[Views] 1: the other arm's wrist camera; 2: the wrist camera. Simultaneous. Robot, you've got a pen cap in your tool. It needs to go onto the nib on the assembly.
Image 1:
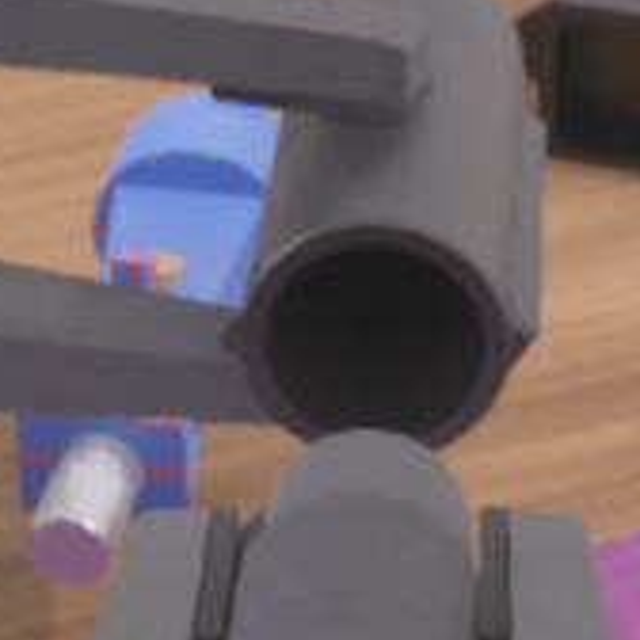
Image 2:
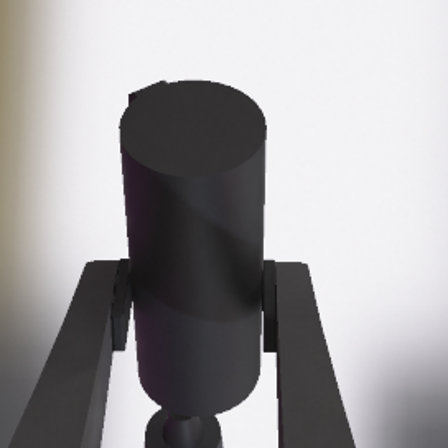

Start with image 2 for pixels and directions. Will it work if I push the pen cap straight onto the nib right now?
Not yet. Move the pen cap 2.8 mm to the left and 0.8 mm further from the camera. Then push it straight on.
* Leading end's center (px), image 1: (374, 345)
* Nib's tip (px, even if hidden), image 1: (374, 468)
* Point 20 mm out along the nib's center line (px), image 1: (391, 324)
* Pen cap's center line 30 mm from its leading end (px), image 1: (397, 159)
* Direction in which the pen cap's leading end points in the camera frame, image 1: [-0.03, 0.49, -0.87]
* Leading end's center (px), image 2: (199, 368)
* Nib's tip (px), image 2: (182, 410)
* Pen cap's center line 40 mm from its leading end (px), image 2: (194, 172)
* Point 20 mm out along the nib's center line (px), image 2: (178, 327)
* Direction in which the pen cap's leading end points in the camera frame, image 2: [-0.01, 0.71, 0.70]
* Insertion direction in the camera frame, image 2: [-0.01, 0.71, 0.70]
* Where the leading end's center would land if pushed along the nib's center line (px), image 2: (200, 413)
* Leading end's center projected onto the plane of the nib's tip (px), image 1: (364, 428)
